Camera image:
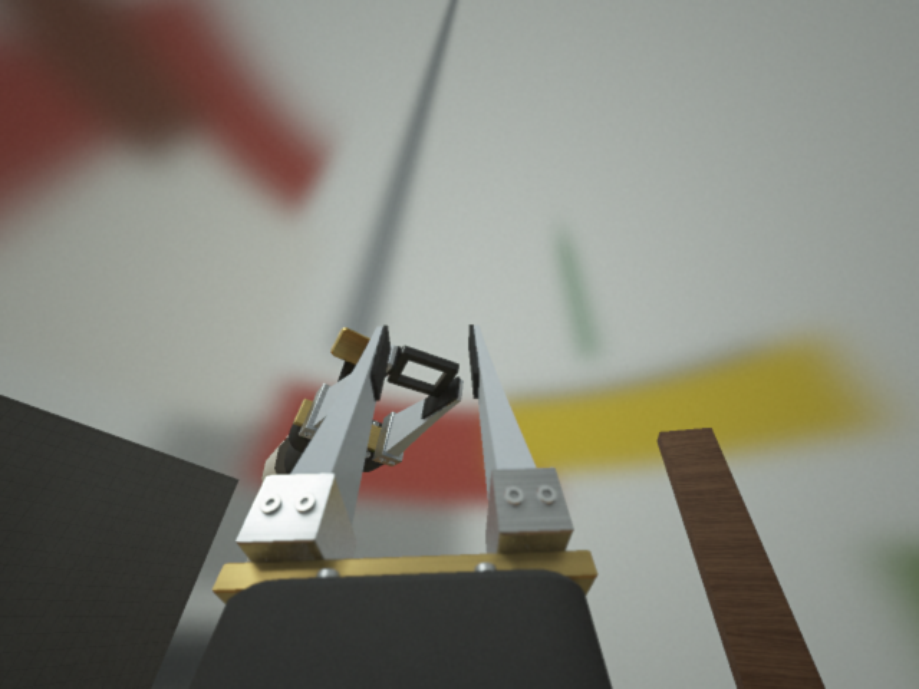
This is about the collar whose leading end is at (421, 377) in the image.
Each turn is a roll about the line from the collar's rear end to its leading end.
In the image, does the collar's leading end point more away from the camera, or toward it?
toward

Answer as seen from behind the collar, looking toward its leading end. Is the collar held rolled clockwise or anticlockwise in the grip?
clockwise

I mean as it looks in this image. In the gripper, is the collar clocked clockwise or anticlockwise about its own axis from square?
anticlockwise

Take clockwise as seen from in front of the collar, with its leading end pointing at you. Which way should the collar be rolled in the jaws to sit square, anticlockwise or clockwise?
clockwise
